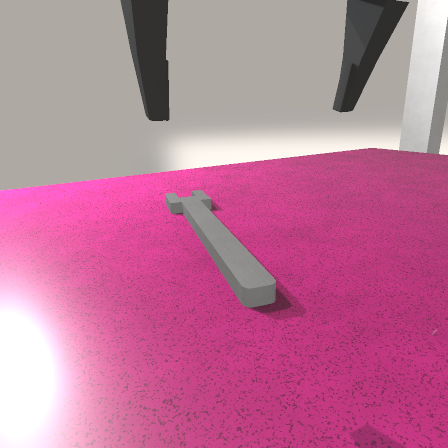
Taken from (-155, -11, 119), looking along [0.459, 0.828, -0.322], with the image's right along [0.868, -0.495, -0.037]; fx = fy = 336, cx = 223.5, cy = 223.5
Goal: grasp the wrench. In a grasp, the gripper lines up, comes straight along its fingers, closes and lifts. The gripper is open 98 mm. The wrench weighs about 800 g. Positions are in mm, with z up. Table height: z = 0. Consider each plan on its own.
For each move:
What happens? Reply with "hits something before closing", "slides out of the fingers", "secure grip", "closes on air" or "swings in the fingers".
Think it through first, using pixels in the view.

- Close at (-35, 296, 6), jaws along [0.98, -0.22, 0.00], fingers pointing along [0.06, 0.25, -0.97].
Open fingertips: (133, 234) and (227, 222)
Their height above the table: 6 mm
Way in: clear.
The fingers overlap it by 9 mm from their tips.
Width at the pads: 23 mm
Once gripped, the pads press on it head-on.
Weight: about 800 g
Center of mass: (205, 223)
The pads can hold that.
Answer: secure grip

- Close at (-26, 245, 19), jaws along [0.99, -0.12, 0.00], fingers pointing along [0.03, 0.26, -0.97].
Open fingertips: (158, 237) and (260, 219)
Their height above the table: 19 mm
Way in: clear.
Between the pads: nothing. They close 4 mm short of it.
Answer: closes on air
